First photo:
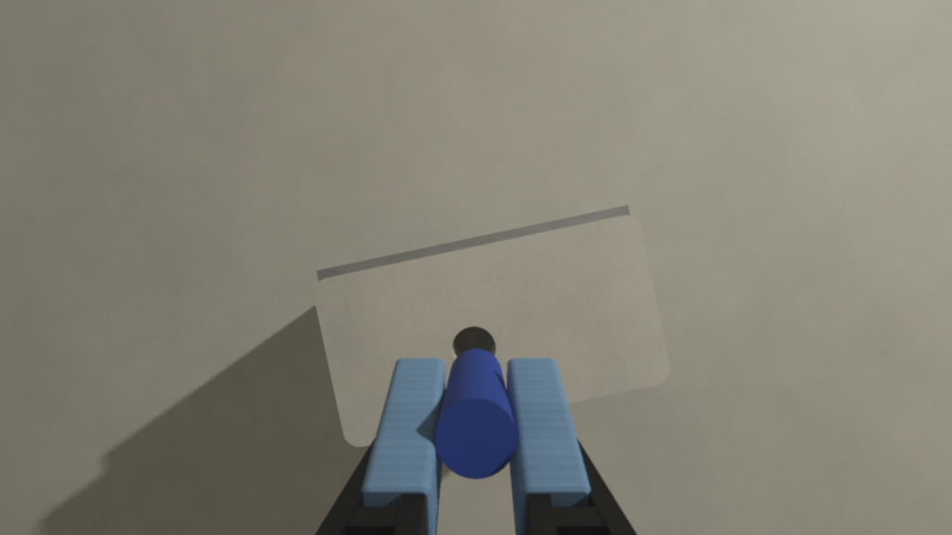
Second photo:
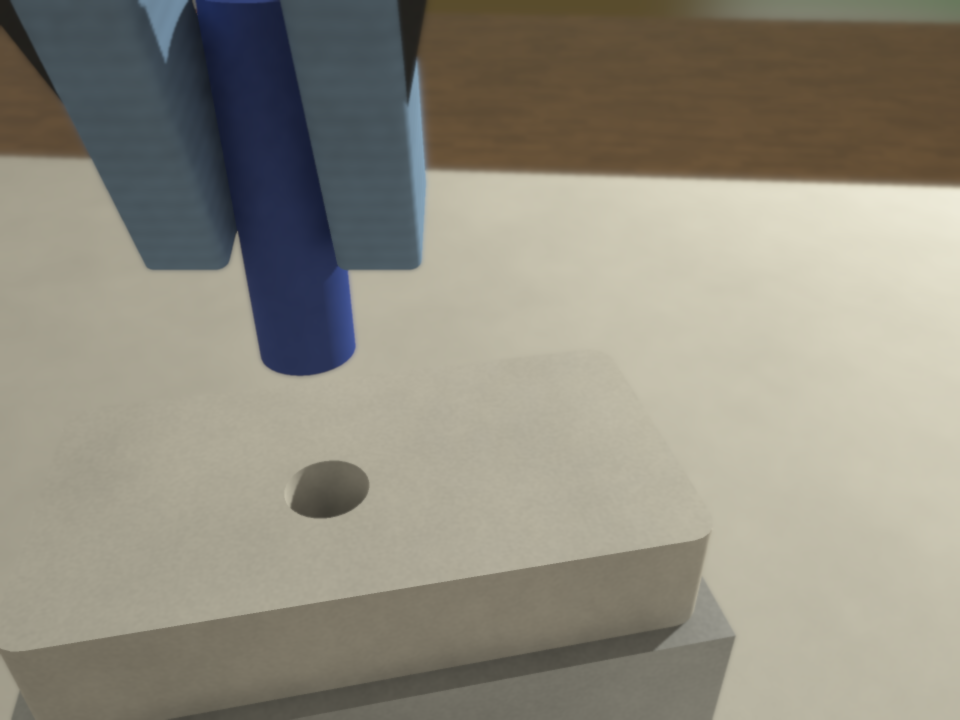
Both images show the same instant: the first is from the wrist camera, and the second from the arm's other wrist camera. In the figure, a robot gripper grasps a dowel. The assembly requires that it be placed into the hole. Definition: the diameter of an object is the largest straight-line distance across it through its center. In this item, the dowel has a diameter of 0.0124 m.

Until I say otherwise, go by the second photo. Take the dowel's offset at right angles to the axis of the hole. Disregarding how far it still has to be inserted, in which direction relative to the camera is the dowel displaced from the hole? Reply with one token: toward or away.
toward
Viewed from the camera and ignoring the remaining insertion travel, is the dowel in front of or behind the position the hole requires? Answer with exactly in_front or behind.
in_front
